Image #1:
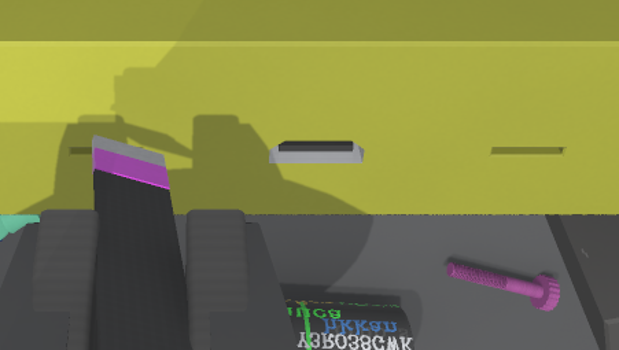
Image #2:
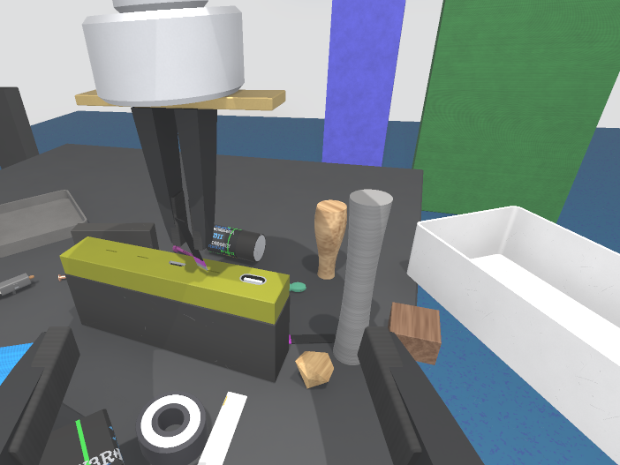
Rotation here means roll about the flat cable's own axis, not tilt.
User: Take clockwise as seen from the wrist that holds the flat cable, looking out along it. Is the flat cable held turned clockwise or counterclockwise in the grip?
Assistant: Clockwise
